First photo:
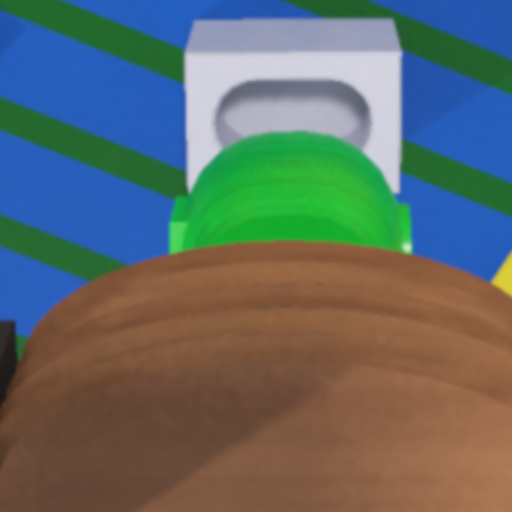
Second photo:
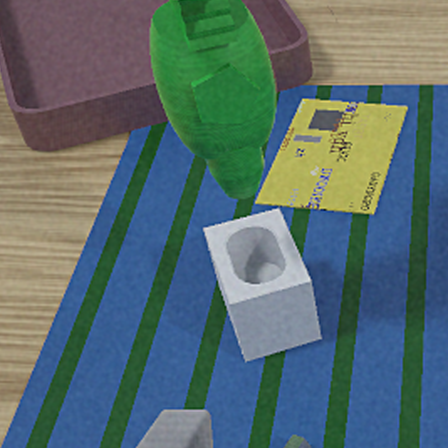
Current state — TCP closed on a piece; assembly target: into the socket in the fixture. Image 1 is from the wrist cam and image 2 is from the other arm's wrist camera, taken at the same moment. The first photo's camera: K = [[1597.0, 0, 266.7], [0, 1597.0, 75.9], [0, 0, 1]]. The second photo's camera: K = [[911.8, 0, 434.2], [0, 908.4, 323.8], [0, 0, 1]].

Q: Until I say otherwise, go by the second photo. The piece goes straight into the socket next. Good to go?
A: Yes. It's lined up and straight, so guide it straight in.
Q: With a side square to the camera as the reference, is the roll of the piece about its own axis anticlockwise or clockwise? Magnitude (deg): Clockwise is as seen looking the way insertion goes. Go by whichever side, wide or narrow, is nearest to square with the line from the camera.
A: anticlockwise, 5.7 deg
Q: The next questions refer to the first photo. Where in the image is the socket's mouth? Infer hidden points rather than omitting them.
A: (293, 124)
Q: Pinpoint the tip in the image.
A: (292, 174)
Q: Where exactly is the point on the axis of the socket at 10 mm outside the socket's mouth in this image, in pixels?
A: (293, 142)
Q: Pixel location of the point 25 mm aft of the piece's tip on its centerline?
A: (291, 236)
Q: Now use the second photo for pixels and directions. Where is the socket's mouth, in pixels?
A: (255, 252)
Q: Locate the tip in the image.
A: (238, 180)
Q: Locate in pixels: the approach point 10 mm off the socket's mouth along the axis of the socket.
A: (249, 226)
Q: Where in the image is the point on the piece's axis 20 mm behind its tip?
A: (223, 116)
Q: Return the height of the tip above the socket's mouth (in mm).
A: 25.8 mm
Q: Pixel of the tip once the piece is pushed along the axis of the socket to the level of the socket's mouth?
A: (255, 253)
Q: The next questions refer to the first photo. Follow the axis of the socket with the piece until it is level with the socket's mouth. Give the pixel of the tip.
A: (293, 123)
